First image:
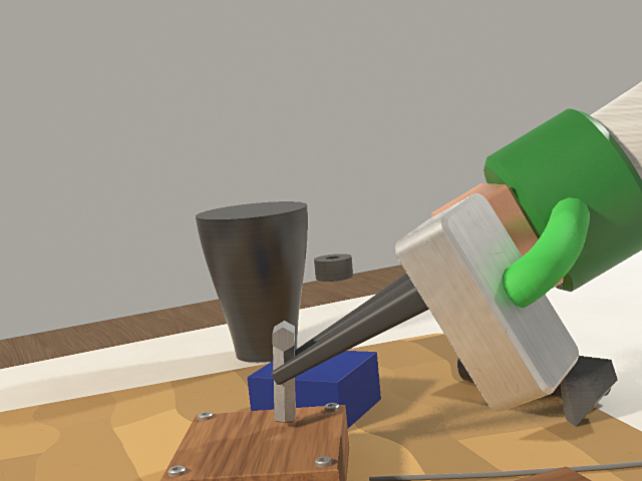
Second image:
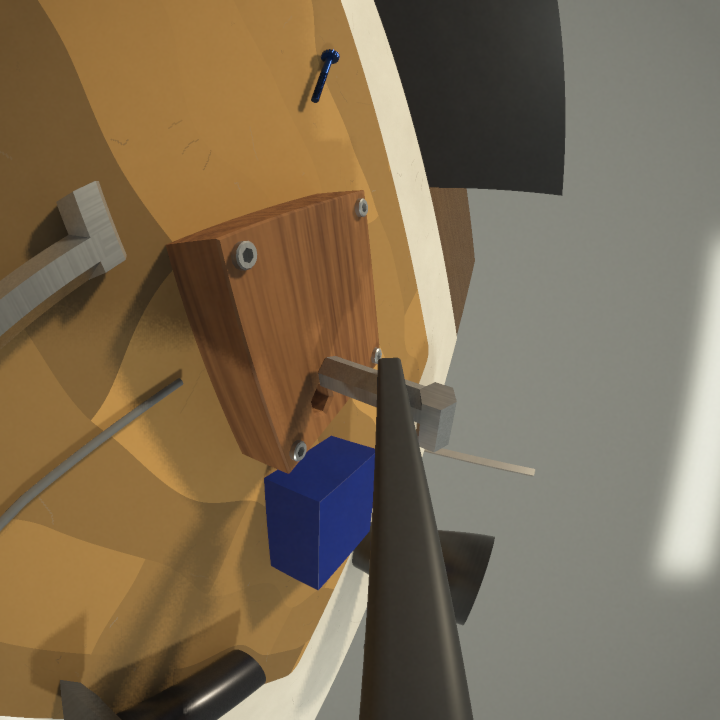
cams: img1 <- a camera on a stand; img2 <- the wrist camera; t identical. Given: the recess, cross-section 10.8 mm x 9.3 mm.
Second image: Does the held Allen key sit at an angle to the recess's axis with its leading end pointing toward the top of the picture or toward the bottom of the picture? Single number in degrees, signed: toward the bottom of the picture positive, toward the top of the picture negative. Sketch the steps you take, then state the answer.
Leading end at (326, 370)
30 mm back along its center line: (421, 404)
If it were straight, that would be at (424, 390)
The difference has a component of 13.9 px toward the bottom of the picture
At about 3.87 px/mm, that's 13.9 / 3.87 = 3.6 mm
Its tail end leans asin(3.6 / 30) = 7° that way, so its leading end points toward the top of the picture
=> -7

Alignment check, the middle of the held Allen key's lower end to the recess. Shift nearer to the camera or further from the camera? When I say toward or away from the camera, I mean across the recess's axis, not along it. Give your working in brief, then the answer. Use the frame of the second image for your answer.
The second image: leading end at (326, 370), recess at (322, 398)
The first image: leading end at (285, 420), recess at (290, 417)
Let g be the gap along the axis, d the offset away from the second image's camera, and s the offset downward in the second image
s ≈ -8.7 mm
In the second image it looks -1.1 mm out along the axis: 0.86 g + 0.5 d + 0.02 s = -1.1
In the first image it looks -2.1 mm across the axis (right is positive): -0.65 d + 0.76 s = -2.1
Solving: g = 3.0 mm, d = -6.9 mm
=> Further

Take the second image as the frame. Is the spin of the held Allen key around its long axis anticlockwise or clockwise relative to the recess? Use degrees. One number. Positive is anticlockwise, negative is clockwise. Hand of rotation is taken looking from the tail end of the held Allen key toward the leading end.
4
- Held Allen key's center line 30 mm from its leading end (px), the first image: (283, 347)
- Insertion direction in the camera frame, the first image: [0.09, 0.98, 0.16]
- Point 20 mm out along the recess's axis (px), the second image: (381, 413)
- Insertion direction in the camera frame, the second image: [-0.89, -0.16, 0.43]
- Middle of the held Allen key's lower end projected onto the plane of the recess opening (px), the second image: (317, 368)
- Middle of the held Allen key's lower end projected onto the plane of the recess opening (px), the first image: (286, 427)
